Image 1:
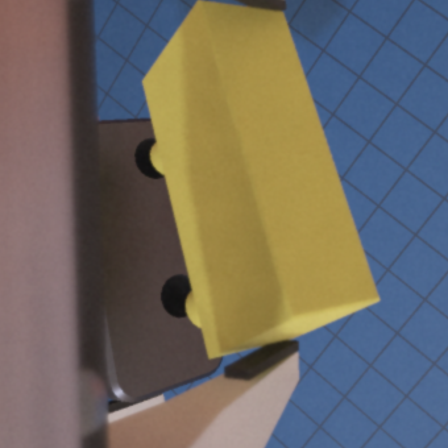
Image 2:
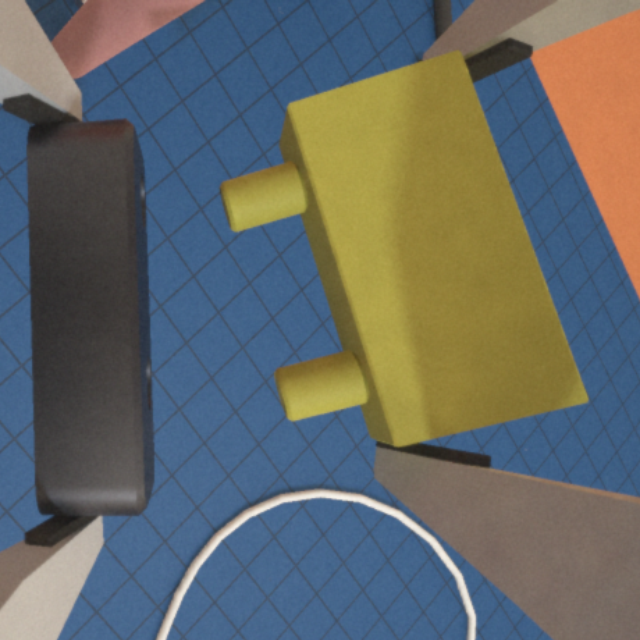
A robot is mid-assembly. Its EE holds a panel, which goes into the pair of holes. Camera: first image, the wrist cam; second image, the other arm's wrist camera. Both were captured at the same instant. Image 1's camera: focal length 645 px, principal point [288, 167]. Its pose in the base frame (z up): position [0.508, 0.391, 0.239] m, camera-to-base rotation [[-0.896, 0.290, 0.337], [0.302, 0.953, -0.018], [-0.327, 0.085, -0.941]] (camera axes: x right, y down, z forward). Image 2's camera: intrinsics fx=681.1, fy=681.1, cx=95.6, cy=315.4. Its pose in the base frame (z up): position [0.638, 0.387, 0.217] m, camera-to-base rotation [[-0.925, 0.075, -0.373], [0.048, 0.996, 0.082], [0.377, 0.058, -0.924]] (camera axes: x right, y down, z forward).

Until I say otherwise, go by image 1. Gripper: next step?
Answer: Swing the panel's rear end 13.5 degrees down in the image, pivoting on its leading end. Turn it 4.4 degrees counterclockwise, as seen from its rear end. Move the panel 2 mm up in the image and 6 mm away from the camera. Then push it straight in.
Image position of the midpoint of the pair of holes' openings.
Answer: [167, 226]
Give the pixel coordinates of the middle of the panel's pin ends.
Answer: [186, 230]
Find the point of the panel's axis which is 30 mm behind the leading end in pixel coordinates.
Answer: [260, 166]
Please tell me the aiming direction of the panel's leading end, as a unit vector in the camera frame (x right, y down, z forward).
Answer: [-0.53, 0.43, 0.73]
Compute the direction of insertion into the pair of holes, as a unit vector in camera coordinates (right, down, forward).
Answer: [-0.61, 0.21, 0.76]
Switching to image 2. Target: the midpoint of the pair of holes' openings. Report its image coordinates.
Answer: [146, 291]
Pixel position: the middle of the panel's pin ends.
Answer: [252, 299]
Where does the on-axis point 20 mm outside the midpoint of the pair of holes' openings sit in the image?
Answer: [264, 286]
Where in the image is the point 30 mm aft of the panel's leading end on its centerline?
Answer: [443, 247]
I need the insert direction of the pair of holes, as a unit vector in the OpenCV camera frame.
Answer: [-0.99, 0.04, 0.14]
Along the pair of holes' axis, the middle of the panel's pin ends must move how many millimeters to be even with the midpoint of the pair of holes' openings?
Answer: 17 mm
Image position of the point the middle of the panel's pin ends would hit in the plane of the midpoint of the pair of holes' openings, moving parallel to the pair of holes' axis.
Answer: [144, 304]
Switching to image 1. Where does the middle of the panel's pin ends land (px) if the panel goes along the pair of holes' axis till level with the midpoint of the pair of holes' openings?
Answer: [147, 241]
